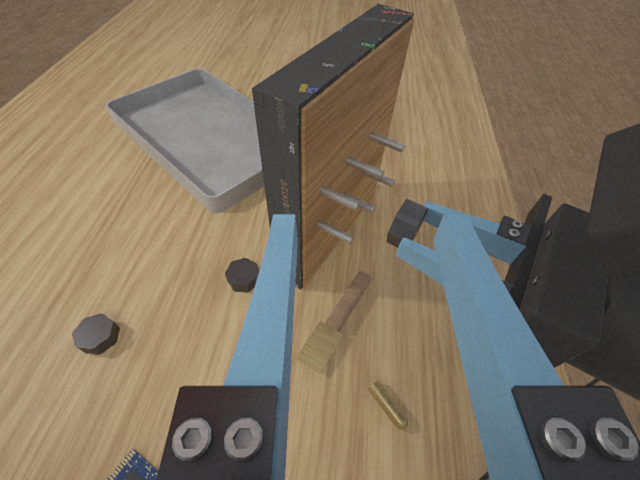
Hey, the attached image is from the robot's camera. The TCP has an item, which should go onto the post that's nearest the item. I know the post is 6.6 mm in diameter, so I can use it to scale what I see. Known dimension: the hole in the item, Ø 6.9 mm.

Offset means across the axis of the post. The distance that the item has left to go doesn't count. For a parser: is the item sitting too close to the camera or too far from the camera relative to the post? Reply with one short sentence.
It is too close to the camera.
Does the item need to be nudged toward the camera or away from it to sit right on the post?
Away from it
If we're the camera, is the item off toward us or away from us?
toward us
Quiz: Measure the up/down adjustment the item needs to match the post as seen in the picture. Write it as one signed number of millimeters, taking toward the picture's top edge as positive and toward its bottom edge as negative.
-3 mm
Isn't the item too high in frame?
Yes
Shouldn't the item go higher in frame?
No
